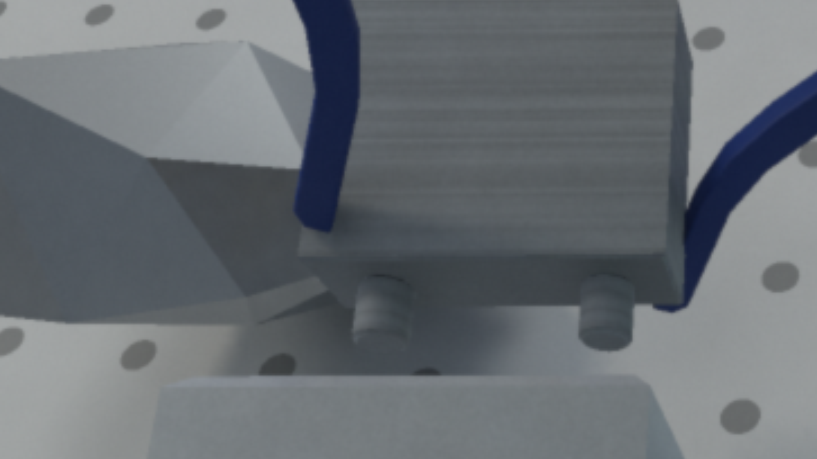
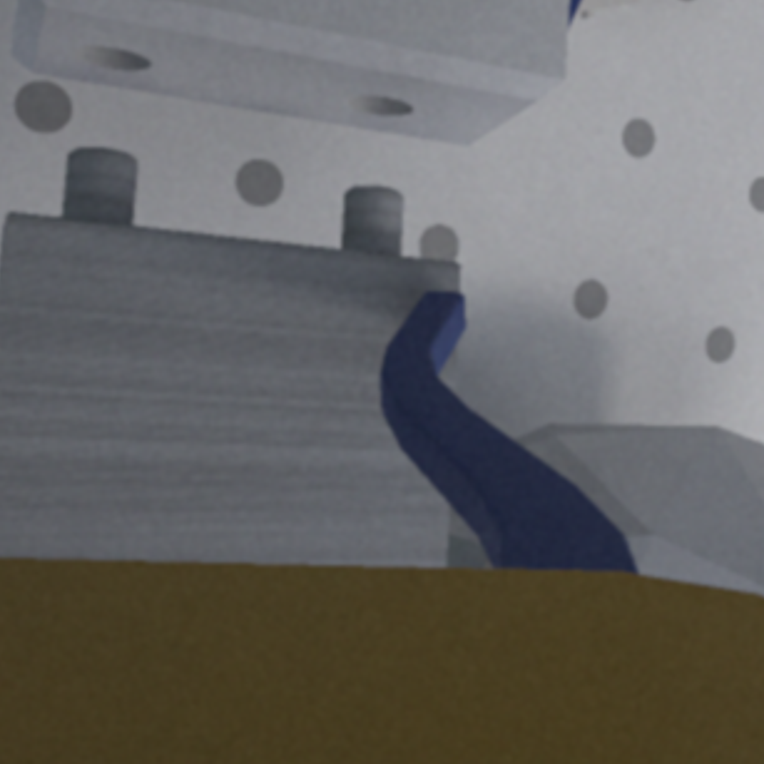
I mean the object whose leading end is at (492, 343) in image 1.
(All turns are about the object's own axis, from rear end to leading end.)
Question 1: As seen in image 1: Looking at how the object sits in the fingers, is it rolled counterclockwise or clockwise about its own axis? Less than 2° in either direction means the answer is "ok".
counterclockwise

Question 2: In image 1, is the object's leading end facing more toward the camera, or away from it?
toward

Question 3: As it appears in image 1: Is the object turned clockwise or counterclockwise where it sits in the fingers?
counterclockwise

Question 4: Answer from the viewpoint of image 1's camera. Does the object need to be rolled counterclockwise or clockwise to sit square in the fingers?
clockwise
